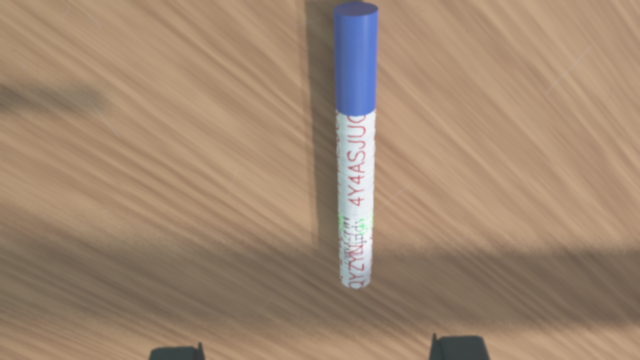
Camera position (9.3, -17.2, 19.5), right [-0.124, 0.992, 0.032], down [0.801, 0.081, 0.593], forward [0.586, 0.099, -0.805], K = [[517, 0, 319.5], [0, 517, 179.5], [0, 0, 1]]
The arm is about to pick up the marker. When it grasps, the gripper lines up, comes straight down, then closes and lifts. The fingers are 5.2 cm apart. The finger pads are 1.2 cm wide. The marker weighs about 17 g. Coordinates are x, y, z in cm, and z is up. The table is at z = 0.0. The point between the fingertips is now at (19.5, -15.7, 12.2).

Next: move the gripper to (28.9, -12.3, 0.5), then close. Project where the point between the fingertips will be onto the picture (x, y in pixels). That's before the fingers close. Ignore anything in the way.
(353, 271)

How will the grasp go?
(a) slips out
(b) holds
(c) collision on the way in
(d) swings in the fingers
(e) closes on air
b

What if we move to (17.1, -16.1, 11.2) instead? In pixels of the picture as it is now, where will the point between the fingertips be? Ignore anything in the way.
(313, 243)

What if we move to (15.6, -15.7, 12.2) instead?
(343, 225)

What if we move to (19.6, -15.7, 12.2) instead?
(317, 356)
